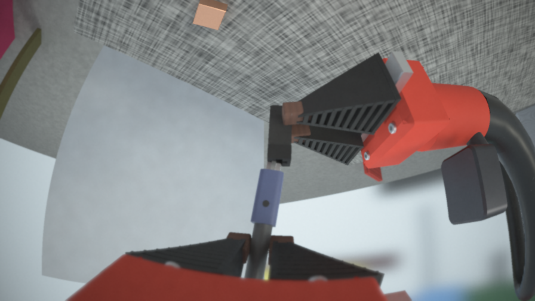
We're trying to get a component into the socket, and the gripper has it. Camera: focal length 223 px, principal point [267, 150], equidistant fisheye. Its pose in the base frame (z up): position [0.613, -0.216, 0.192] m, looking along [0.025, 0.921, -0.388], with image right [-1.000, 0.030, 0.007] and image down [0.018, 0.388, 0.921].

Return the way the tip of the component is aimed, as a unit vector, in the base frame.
[-0.18, 0.01, -0.98]

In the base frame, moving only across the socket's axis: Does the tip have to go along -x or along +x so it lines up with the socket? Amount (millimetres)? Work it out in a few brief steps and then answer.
Move right ≈ 2.2 mm, along [-1.00, 0.01, 0.06]
Move farther from the camera ≈ -0.3 mm, along [0.01, 1.00, 0.01]
x: 2.2 × -1.0 + -0.3 × 0.01 = -2.2 mm
Answer: -x, 2.2 mm

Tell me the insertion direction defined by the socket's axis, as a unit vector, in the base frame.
[-0.06, 0.01, -1.00]

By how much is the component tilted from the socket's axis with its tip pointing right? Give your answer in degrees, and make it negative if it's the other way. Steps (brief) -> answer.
Tip at [274, 163]
50 mm back along its center line: [255, 270]
If it were straight, that would be at [268, 272]
The difference has a component of 13.1 px left
At about 2.34 px/mm, that's 13.1 / 2.34 = 5.6 mm
Its tail end leans asin(5.6 / 50) = 6° that way, so its tip points right
Answer: 6

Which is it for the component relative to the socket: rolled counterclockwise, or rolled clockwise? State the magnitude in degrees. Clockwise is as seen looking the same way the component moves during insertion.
Can't tell exactly from this view: probably between 5 degrees clockwise and 30 degrees counterclockwise. I'd look again from closer, or from another side.

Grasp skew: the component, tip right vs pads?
yes

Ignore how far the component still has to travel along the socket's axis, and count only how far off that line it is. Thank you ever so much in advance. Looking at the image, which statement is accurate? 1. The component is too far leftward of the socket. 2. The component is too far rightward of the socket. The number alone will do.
1

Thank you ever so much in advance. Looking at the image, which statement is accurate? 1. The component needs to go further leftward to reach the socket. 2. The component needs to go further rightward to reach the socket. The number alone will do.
2

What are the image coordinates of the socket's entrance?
[279, 162]

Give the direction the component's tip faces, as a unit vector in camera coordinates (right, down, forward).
[0.17, -0.91, 0.39]

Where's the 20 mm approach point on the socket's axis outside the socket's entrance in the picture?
[277, 204]

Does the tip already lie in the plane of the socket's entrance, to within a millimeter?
yes

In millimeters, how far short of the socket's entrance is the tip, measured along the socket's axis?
0.5 mm

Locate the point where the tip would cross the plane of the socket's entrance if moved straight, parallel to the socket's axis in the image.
[274, 162]
